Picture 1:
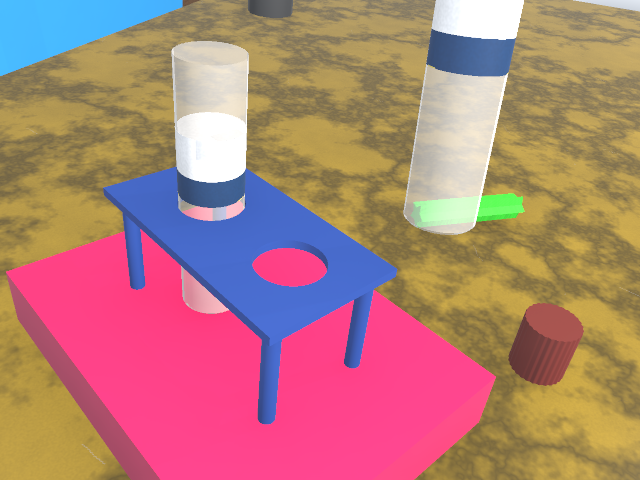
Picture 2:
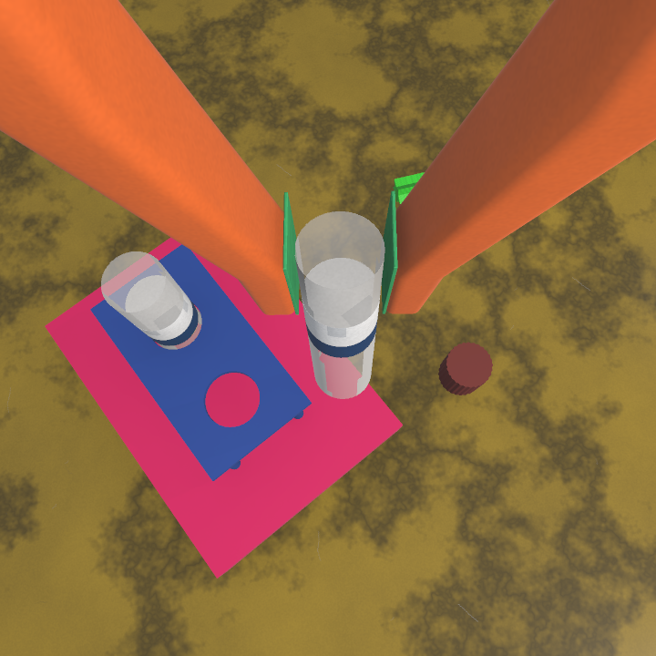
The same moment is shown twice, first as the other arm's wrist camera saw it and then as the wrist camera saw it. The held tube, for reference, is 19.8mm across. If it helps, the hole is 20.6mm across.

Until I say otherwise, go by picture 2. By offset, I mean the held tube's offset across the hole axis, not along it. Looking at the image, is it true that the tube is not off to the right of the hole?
No
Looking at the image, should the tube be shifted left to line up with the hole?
Yes
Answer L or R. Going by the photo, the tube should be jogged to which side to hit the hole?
L
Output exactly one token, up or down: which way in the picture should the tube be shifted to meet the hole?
down
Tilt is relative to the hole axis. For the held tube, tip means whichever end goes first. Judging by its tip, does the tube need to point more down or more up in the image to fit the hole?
up
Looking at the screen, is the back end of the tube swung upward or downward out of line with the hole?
upward
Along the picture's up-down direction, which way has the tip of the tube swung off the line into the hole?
Downward
